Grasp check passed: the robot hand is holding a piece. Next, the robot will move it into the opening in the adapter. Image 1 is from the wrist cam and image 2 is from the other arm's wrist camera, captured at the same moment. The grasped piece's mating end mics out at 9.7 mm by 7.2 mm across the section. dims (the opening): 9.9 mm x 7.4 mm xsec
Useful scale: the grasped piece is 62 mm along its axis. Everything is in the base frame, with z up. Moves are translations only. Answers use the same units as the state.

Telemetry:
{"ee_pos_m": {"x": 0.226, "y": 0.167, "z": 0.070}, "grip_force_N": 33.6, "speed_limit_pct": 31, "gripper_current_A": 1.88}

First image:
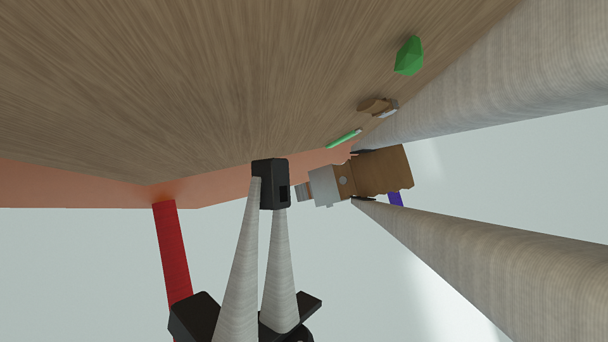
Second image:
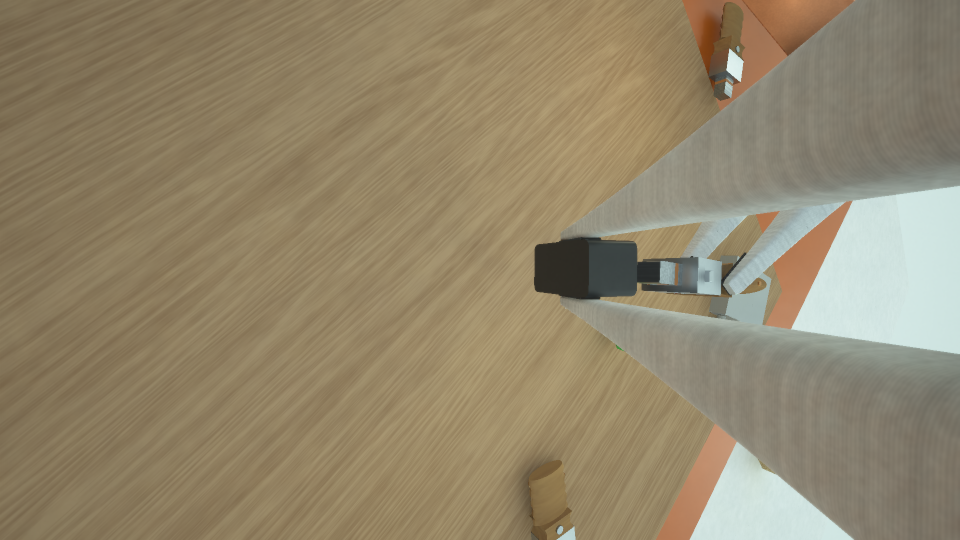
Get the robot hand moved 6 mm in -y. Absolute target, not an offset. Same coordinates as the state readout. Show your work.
Now at {"x": 0.226, "y": 0.167, "z": 0.070}
Move by {"x": 0.000, "y": -0.006, "z": 0.000}
x: 0.226 + 0.000 = 0.226
y: 0.167 - 0.006 = 0.161
z: 0.070 + 0.000 = 0.070
=> {"x": 0.226, "y": 0.161, "z": 0.070}
